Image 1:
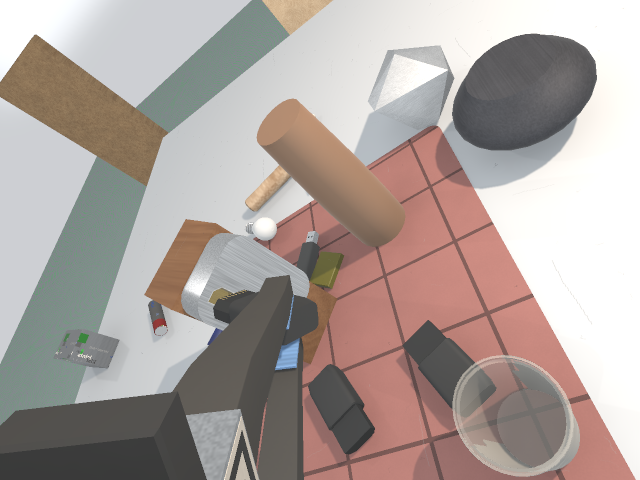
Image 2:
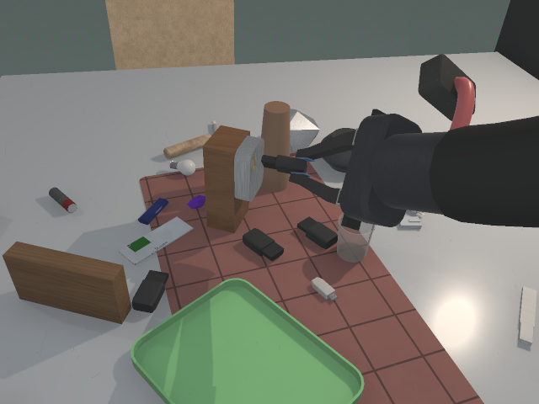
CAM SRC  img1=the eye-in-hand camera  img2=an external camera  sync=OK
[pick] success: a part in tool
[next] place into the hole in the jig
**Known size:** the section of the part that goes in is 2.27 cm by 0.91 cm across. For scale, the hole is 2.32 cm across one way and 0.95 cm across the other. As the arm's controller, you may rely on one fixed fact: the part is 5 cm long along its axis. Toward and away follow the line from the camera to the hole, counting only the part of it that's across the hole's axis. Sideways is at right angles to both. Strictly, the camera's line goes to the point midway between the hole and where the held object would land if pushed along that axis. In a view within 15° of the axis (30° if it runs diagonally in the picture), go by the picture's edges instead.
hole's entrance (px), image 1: (229, 301)
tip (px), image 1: (232, 302)
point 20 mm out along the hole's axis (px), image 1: (250, 309)
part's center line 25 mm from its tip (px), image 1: (262, 311)
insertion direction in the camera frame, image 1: [-0.70, -0.10, 0.71]
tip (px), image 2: (263, 160)
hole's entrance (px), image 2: (254, 162)
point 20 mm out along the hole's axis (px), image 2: (270, 165)
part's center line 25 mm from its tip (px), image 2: (284, 164)
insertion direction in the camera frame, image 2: [-0.95, -0.22, 0.23]
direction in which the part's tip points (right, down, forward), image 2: [-0.96, -0.20, 0.19]
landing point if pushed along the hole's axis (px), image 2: (254, 158)
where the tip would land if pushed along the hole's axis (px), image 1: (221, 297)
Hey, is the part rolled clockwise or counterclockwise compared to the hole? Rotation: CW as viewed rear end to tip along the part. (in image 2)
counterclockwise
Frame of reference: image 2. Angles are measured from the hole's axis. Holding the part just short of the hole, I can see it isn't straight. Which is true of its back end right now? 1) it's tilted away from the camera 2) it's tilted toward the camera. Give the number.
1
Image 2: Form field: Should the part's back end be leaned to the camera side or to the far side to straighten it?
The back end should be leaned 2° to the camera side.
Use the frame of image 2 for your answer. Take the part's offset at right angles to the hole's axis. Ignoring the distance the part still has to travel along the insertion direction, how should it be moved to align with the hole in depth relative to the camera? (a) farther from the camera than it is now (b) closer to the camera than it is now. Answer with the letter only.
a
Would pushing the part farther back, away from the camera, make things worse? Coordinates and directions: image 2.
No
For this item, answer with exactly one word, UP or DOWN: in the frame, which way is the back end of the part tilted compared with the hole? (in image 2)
UP
